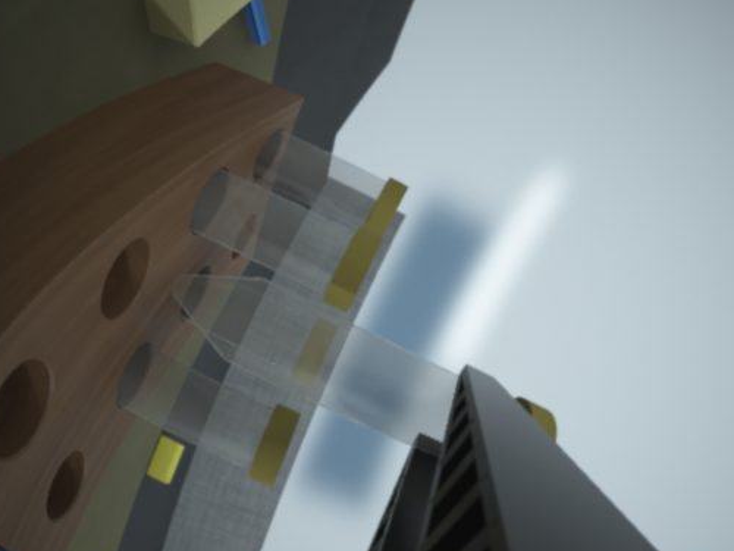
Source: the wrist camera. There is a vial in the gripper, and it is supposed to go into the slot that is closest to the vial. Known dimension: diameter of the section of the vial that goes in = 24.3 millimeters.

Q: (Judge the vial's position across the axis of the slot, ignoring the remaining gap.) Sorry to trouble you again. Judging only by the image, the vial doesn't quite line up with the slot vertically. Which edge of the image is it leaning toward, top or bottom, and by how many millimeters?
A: Top, 5 mm
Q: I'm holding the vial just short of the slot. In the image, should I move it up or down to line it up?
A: down
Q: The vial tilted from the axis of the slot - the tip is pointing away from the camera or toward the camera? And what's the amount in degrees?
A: 1° toward
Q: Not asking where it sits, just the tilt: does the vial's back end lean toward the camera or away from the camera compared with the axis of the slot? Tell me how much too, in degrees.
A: 1° away
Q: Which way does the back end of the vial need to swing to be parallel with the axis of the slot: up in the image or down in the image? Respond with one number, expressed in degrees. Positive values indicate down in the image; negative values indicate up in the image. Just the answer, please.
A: -1
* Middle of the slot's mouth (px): (127, 280)
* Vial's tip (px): (178, 284)
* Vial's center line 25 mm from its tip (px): (253, 323)
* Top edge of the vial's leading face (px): (183, 274)
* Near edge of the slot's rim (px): (110, 271)
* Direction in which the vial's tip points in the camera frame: [-0.86, -0.43, -0.28]
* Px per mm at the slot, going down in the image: 3.5
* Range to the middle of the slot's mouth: 13.6 cm
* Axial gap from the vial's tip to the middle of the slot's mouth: 16 mm
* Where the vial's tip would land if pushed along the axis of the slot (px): (134, 262)
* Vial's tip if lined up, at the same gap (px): (170, 302)
